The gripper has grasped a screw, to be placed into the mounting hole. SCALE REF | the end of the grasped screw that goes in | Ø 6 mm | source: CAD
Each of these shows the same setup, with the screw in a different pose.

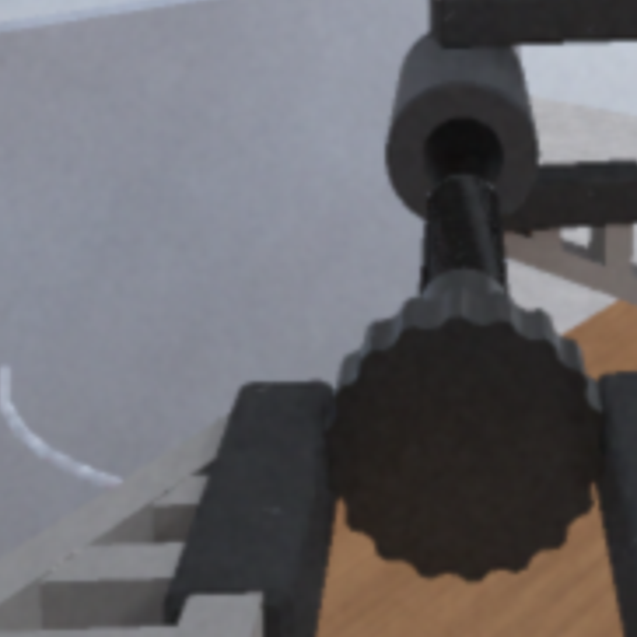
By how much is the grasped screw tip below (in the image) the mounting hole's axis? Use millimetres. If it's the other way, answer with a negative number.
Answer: 0

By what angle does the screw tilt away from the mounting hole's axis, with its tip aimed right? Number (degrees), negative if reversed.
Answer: 0

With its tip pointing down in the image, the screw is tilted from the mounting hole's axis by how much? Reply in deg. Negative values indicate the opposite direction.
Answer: 0

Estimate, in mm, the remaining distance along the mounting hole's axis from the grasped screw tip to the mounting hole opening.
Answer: Unclear when looking along the axis: about 12 to 27 mm. A side view would settle it.

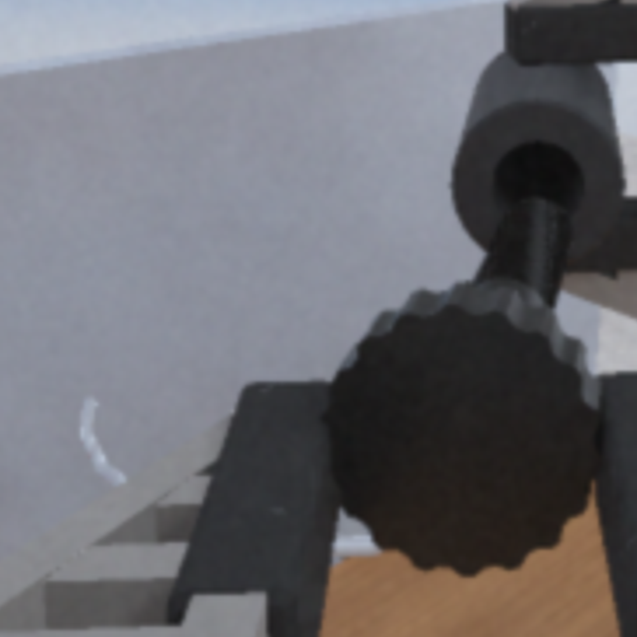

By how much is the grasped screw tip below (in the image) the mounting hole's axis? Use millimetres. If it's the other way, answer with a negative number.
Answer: 4

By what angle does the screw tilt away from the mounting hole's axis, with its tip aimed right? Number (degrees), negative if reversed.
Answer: 4

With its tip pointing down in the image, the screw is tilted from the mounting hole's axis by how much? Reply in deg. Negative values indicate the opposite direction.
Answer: 2

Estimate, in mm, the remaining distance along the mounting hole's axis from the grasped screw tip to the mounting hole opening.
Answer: Unclear when looking along the axis: about 0 to 10 mm. A side view would settle it.

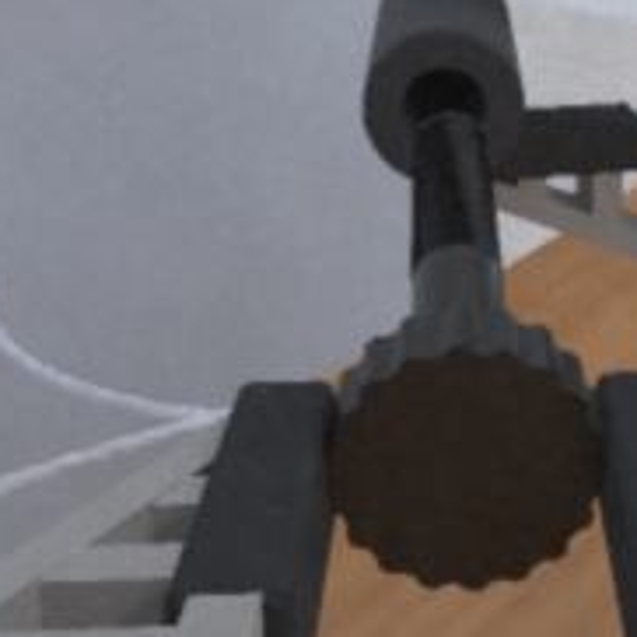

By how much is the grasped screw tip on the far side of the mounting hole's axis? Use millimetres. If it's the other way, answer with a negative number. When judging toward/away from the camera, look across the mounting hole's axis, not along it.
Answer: 0

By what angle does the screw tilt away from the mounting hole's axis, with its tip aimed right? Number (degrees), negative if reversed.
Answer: -1

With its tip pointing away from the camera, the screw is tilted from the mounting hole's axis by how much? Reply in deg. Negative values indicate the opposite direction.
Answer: -5

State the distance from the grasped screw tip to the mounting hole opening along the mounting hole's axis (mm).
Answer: 10
